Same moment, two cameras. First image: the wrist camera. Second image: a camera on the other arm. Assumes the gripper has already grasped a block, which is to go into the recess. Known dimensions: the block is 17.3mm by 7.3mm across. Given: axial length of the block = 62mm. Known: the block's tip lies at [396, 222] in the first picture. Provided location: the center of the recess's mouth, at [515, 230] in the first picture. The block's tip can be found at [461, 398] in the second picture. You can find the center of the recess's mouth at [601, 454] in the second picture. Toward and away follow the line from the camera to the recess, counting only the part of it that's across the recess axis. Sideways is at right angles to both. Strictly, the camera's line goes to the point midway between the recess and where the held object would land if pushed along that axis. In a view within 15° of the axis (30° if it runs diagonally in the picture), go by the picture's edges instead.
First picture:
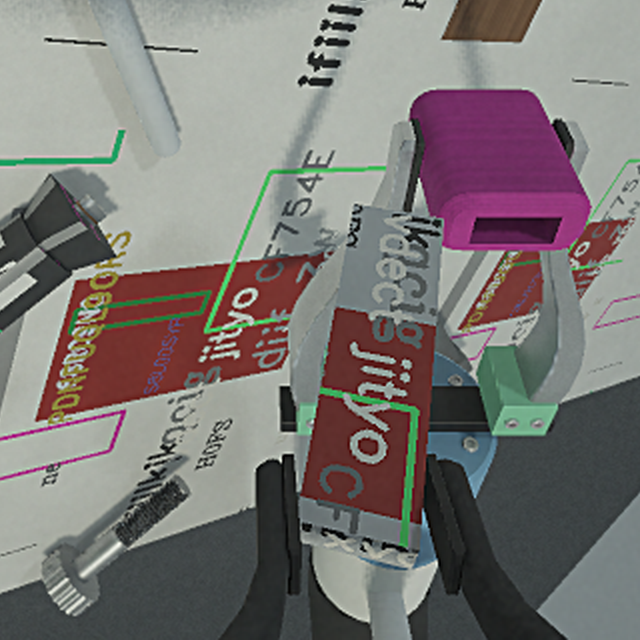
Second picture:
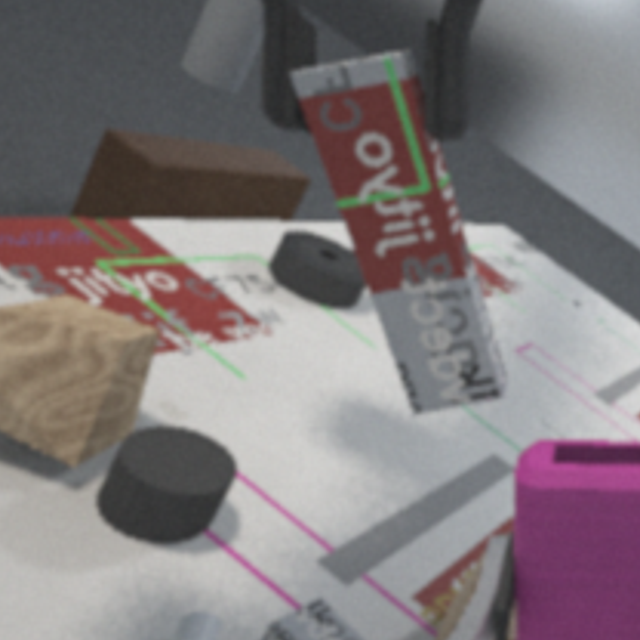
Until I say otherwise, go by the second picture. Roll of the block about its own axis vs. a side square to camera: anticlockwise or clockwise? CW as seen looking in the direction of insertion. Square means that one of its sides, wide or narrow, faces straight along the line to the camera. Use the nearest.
Clockwise
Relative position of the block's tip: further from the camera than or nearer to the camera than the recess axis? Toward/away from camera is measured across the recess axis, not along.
Further
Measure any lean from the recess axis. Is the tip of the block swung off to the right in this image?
Yes.
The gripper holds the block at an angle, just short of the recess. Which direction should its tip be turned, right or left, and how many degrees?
Left, 14 degrees
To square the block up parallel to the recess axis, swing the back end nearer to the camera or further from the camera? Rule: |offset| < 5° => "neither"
neither
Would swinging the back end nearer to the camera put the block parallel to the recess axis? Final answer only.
No
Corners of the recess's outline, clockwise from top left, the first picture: [476, 216], [563, 216], [553, 243], [468, 243]
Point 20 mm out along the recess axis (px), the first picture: [543, 304]
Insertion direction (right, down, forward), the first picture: [0.00, -0.64, 0.77]
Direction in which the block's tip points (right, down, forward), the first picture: [0.23, -0.69, 0.69]
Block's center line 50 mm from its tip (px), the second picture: [377, 137]
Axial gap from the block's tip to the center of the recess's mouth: 6.8 mm
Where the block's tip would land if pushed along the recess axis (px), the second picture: [462, 429]
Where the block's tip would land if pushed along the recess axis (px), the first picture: [391, 199]
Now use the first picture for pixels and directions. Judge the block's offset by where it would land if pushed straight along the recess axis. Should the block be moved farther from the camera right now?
Yes
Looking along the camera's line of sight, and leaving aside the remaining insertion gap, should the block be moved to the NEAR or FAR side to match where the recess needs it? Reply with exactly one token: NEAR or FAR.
FAR
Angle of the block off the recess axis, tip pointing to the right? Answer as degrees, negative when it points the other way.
+14
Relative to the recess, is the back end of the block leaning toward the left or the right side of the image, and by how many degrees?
Toward the left side, 14 degrees
